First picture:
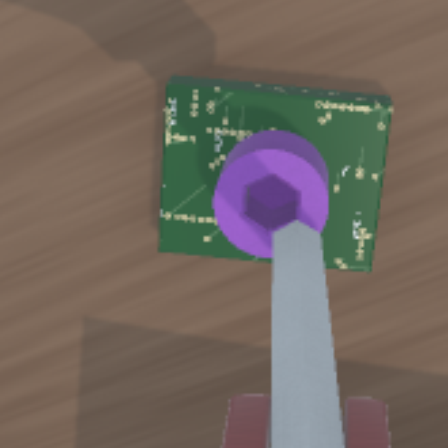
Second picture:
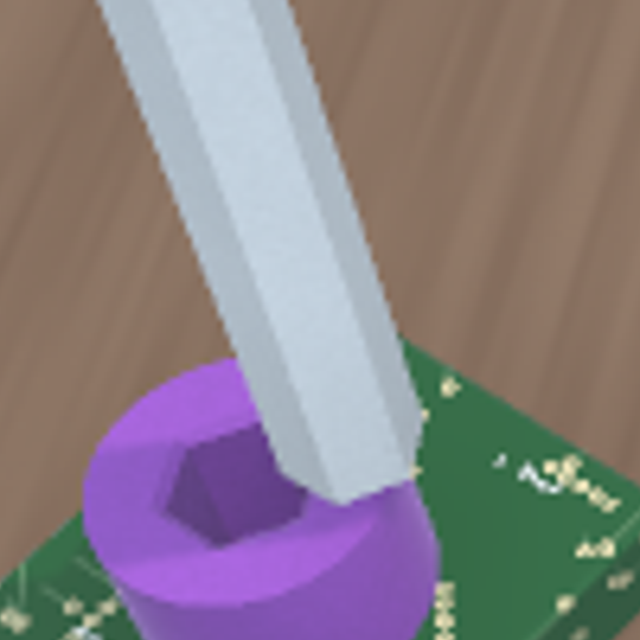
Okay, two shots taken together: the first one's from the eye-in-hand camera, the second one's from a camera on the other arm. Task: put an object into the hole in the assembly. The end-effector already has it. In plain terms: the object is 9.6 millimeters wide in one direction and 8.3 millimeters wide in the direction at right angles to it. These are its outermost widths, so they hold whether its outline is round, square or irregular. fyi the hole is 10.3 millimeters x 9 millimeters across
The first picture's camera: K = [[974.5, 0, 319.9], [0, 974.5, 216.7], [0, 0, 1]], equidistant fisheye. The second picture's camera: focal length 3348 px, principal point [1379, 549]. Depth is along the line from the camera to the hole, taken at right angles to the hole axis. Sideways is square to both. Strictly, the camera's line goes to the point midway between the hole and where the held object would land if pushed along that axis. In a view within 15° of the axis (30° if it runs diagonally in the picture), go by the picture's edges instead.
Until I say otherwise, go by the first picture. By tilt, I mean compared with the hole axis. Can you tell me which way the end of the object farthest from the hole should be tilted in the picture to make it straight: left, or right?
Left
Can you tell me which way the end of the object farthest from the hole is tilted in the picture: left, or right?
Right
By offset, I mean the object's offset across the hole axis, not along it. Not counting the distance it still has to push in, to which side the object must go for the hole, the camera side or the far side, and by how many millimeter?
To the camera side, 6 mm.
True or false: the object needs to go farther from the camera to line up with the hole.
False
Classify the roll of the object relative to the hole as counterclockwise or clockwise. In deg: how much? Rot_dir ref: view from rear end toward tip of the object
3.6° counterclockwise
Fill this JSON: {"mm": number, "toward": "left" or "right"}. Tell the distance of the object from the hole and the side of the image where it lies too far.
{"mm": 5, "toward": "right"}
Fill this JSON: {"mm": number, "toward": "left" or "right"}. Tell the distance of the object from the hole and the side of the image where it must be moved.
{"mm": 5, "toward": "left"}
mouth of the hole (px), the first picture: [271, 204]
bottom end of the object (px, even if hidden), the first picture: [296, 244]
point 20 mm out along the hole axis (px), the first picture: [263, 248]
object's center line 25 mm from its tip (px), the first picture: [299, 306]
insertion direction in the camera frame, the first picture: [0.01, -0.35, 0.94]
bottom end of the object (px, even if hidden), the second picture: [355, 452]
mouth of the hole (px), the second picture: [239, 477]
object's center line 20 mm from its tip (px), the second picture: [282, 247]
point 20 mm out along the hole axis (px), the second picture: [146, 286]
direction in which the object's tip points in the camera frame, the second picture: [-0.02, 0.60, 0.80]
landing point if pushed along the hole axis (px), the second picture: [363, 469]
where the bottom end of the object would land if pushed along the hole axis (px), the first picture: [296, 240]
